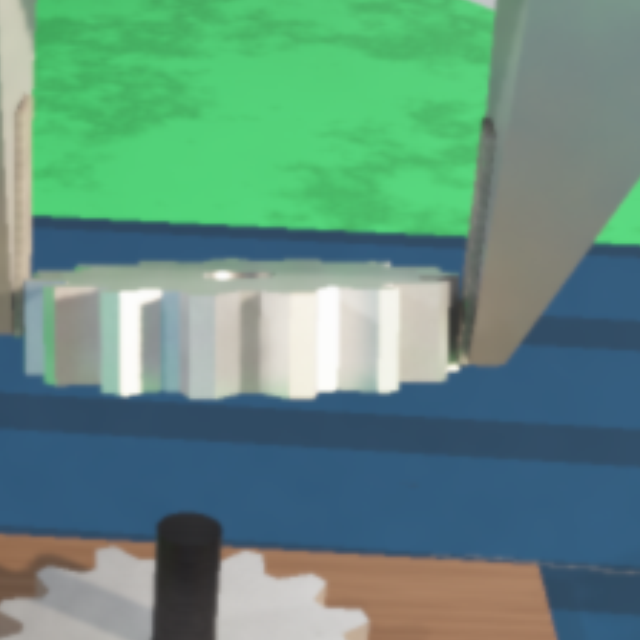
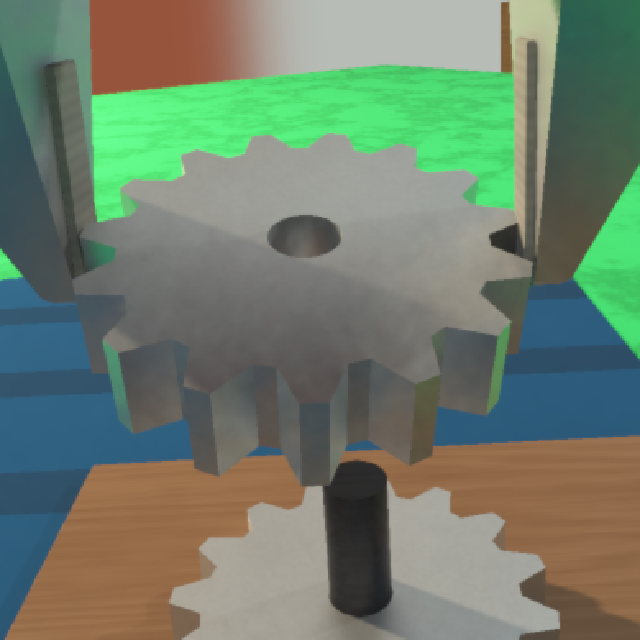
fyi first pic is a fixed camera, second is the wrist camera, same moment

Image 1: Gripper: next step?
Tilt the grasped part's upper end 3° right and 18° toward the camera, pivoting on its leading end. Shift the grasped part 5 mm left and 1 mm away from the camera. Then push it straight on.

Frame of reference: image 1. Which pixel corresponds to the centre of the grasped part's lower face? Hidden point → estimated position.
(238, 367)

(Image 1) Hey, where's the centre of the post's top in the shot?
(189, 528)

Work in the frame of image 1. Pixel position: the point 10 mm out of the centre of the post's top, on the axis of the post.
(193, 462)

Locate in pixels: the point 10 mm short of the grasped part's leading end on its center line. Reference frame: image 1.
(238, 289)

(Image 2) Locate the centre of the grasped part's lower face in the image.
(306, 310)

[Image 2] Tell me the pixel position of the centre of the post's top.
(354, 479)

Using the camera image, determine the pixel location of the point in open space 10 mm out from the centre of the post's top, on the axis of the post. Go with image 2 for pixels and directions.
(351, 412)

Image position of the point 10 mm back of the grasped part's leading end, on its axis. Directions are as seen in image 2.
(305, 247)

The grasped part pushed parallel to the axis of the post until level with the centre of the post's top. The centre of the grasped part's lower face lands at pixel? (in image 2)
(317, 476)

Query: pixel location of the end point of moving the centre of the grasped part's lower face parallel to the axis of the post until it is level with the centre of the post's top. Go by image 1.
(227, 534)

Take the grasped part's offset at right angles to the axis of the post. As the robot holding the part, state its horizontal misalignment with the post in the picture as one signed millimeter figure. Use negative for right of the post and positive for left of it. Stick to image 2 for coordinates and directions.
+5 mm
